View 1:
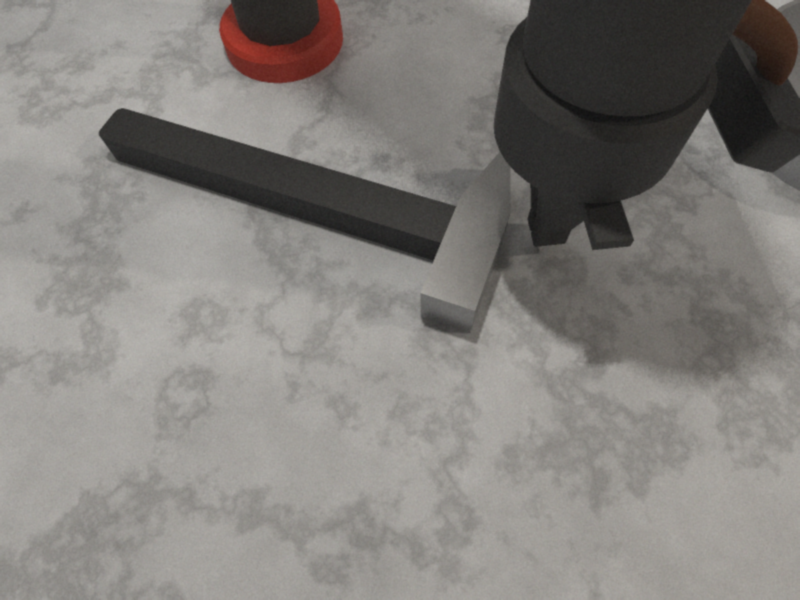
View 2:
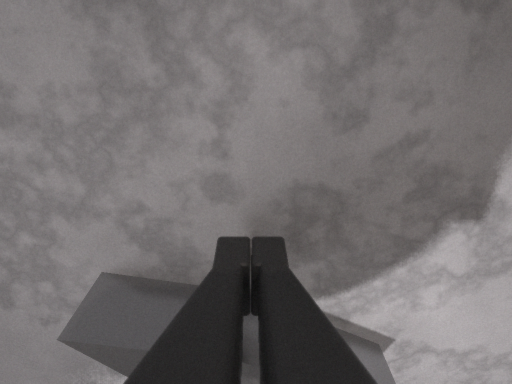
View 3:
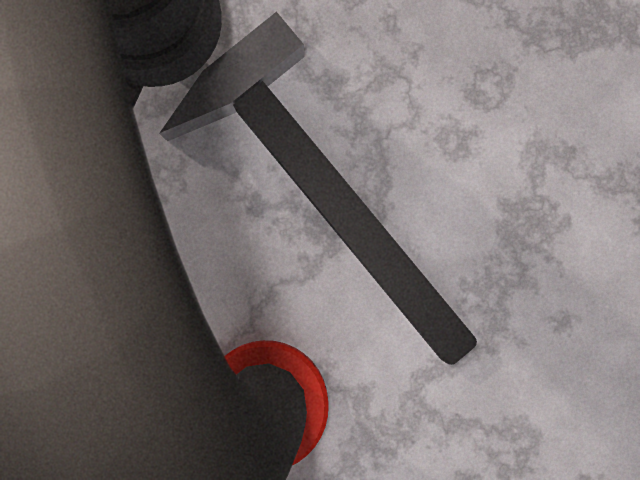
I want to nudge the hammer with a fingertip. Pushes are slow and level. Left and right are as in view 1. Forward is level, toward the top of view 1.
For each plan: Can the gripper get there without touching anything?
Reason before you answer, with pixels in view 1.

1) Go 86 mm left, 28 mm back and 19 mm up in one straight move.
Path of the gripper's tip: [546, 230] to [401, 256]
Height above the table: 12 mm to 31 mm
After 13 mm, a finger hits the hammer at [510, 207].
Answer: No.
